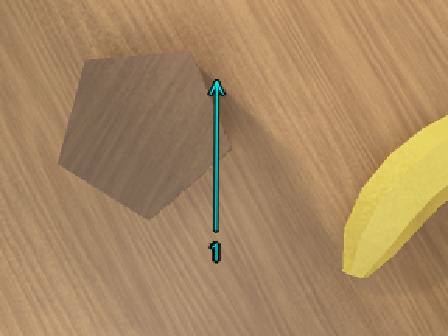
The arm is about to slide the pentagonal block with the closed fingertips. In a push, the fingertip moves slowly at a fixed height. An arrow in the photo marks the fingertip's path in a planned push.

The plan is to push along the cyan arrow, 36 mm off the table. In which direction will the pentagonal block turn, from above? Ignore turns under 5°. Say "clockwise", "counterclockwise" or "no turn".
counterclockwise
